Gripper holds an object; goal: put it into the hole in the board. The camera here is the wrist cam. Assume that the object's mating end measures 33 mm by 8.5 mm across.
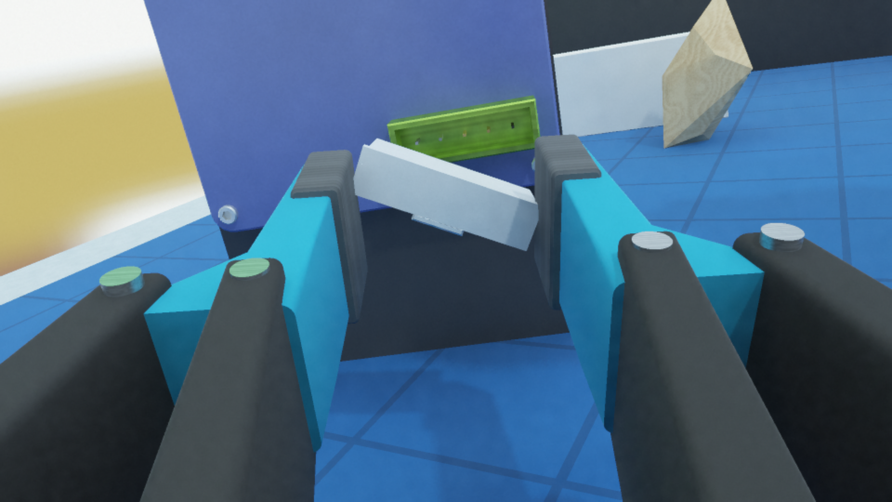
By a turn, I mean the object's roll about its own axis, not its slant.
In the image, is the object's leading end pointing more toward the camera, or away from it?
away

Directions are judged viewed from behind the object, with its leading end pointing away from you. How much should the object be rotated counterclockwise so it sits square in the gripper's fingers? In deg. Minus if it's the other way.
22

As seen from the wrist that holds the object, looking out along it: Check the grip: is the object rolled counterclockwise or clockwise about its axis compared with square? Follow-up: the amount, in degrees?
clockwise, 22°
